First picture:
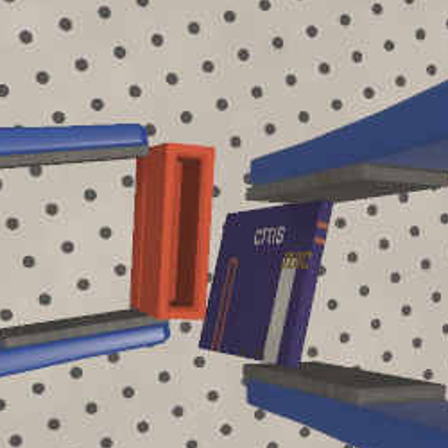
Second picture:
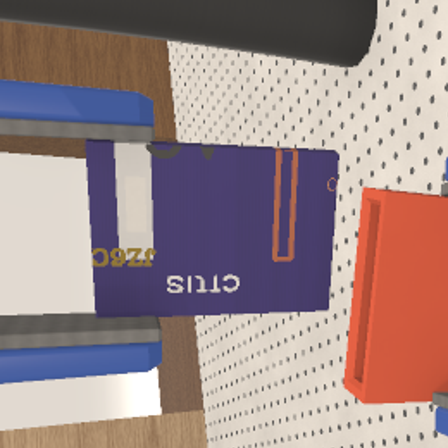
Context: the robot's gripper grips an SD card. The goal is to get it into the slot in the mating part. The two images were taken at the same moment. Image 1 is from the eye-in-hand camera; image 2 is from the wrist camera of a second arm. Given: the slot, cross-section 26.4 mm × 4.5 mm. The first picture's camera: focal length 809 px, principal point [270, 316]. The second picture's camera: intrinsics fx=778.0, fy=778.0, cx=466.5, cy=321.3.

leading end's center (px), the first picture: [217, 281]
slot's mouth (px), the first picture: [186, 233]
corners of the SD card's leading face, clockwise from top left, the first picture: [226, 213], [236, 217], [208, 350], [197, 347]
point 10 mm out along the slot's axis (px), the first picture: [204, 234]
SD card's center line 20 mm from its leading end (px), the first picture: [270, 282]
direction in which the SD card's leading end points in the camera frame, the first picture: [-0.47, -0.04, 0.88]
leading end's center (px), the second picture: [332, 233]
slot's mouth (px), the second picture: [363, 294]
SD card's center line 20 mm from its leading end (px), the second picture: [188, 232]
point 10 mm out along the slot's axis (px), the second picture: [296, 292]
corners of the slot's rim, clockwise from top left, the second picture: [366, 202], [378, 205], [360, 386], [349, 377]
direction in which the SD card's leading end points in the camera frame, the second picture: [0.91, -0.04, 0.40]
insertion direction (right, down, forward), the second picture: [0.87, 0.02, 0.50]
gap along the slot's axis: 4 mm
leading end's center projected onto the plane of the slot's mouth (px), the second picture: [356, 235]
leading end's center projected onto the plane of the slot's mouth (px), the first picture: [210, 280]
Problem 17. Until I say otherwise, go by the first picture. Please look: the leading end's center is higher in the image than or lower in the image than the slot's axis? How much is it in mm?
lower, 8 mm
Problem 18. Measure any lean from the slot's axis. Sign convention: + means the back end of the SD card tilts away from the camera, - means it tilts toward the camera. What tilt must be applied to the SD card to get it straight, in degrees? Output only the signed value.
-4
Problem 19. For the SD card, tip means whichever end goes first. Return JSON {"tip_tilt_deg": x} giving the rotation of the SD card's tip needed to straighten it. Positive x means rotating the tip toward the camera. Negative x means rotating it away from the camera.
{"tip_tilt_deg": -4}
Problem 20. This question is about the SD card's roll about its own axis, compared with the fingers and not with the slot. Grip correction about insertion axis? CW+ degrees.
-12°
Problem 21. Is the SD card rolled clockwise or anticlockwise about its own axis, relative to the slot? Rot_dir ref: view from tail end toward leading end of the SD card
clockwise
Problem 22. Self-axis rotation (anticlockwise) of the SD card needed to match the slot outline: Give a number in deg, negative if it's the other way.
+11
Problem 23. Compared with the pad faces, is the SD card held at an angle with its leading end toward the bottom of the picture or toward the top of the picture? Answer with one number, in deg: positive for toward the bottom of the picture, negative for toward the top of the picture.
0
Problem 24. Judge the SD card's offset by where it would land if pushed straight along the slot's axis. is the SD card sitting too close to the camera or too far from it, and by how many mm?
too far from the camera, 6 mm
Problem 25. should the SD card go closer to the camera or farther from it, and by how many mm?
closer to the camera, 6 mm
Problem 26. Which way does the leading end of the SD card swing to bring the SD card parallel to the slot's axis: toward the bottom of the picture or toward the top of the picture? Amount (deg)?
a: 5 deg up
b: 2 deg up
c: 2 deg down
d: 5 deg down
a
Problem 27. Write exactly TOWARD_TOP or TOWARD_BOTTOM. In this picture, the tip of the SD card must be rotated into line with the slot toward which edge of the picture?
TOWARD_TOP
